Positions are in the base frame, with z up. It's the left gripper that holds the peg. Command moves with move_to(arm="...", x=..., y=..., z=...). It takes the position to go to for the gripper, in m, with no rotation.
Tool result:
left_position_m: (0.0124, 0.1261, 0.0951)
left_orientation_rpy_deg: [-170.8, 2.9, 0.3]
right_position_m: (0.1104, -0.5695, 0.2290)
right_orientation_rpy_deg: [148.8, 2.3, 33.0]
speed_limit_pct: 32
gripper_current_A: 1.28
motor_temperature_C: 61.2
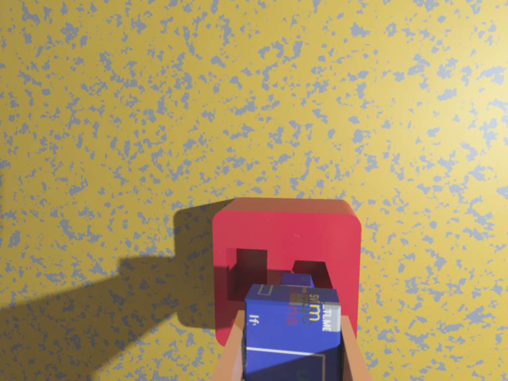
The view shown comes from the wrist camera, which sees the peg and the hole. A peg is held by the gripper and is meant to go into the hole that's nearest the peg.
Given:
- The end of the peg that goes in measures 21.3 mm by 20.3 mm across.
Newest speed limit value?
32%
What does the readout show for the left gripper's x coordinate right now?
0.0124
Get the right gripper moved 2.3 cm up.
move_to(arm="right", x=0.1104, y=-0.5695, z=0.2520)
